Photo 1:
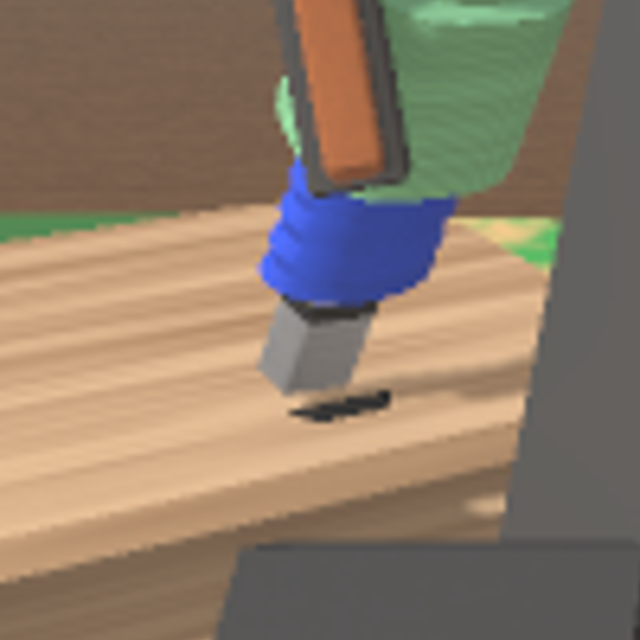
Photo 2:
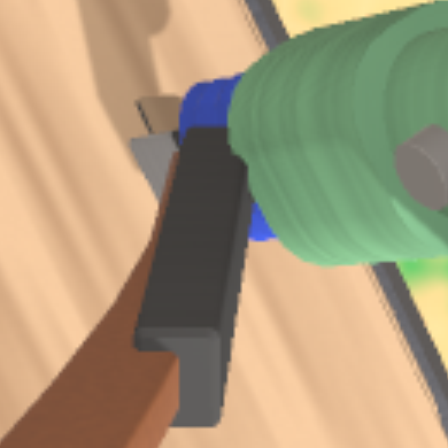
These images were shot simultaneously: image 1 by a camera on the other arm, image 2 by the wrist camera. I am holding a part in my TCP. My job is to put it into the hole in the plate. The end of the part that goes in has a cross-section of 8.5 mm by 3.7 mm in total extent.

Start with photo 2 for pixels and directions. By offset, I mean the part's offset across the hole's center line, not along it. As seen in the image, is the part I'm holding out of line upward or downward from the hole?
downward
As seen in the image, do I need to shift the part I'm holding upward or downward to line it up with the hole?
upward
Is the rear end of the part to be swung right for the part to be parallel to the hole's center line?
no
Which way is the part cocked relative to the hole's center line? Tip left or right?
left
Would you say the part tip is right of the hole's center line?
no
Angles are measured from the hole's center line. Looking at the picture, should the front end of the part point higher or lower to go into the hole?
higher
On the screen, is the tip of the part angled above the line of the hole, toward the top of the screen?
No
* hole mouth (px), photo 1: [346, 407]
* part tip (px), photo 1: [310, 375]
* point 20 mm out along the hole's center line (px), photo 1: [341, 180]
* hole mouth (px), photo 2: [175, 134]
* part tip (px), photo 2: [162, 172]
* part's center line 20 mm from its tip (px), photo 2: [270, 155]
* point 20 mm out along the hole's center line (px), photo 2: [175, 187]
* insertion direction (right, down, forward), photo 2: [-0.09, -0.16, 0.98]
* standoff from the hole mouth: 2.6 mm
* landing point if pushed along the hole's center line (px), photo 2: [162, 166]
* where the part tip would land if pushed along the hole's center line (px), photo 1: [310, 404]
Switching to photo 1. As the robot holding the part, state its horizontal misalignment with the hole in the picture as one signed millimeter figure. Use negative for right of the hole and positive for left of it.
+2.9 mm
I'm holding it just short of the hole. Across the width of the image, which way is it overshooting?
To the left.
